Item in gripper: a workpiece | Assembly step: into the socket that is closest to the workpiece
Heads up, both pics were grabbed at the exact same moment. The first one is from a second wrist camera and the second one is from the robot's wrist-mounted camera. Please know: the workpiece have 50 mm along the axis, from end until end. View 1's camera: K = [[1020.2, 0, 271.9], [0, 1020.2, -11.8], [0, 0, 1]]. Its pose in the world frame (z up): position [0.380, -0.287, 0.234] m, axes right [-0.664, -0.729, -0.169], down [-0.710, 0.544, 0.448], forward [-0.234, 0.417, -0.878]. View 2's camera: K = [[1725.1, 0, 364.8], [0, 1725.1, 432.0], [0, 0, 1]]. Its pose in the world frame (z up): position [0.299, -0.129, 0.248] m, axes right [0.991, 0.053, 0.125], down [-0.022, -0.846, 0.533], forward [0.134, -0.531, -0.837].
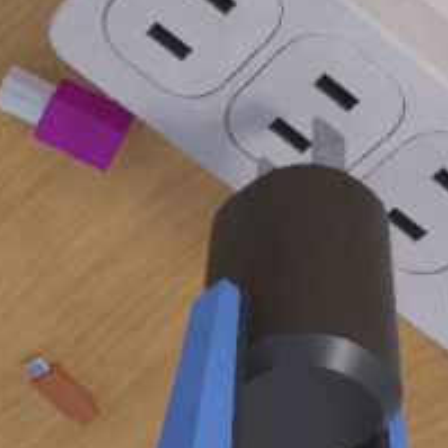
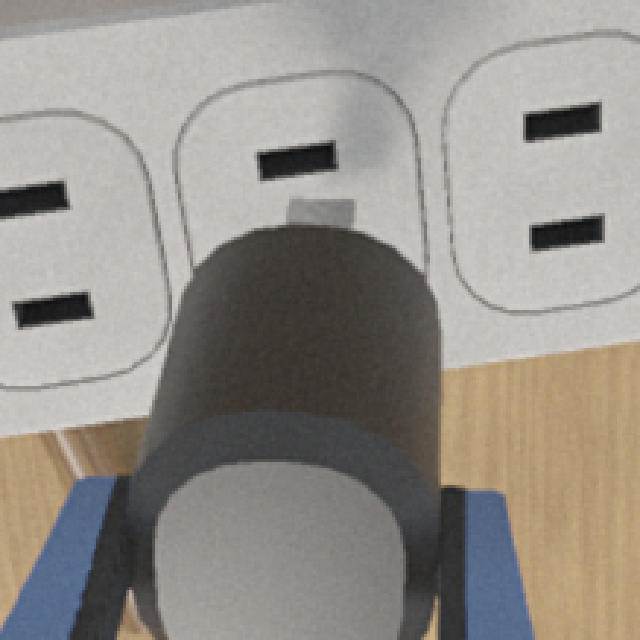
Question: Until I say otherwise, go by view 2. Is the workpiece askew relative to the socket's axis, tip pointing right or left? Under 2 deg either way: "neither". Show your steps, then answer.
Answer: Tip at (323, 262)
50 mm back along its center line: (280, 578)
If it were straight, that would be at (393, 565)
The difference has a component of 113.3 px left
At about 13.46 px/mm, that's 113.3 / 13.46 = 8.4 mm
Its tail end leans asin(8.4 / 50) = 10° that way, so its tip points right
=> right
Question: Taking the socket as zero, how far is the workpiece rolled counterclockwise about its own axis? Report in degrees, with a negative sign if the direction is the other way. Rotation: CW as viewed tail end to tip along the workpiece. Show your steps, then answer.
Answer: Across its tip, its midline runs from (291, 261) to (355, 263)
Matched to the socket, that would run from (291, 264) to (354, 260)
So it's rolled about 6° clockwise
=> -6
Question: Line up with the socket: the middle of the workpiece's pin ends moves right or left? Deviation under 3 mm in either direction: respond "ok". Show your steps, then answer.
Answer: Tip at (323, 262), socket at (304, 217)
Gap along the axis ≈ 10.6 mm
Pushed straight in, it lands at (312, 216)
Its miss has a component of 7.7 px right
Scale that way ≈ 9.65 px/mm
Offset = 7.7 / 9.65 = 0.8 mm
=> ok
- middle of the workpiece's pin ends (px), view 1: (300, 147)
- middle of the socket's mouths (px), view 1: (312, 114)
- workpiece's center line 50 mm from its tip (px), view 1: (295, 416)
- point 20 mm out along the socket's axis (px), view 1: (296, 184)
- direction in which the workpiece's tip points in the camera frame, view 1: [0.04, -0.54, 0.84]
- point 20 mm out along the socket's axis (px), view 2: (325, 308)
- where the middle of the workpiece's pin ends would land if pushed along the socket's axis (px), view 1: (309, 111)
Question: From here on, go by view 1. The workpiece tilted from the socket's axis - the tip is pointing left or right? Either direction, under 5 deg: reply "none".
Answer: left
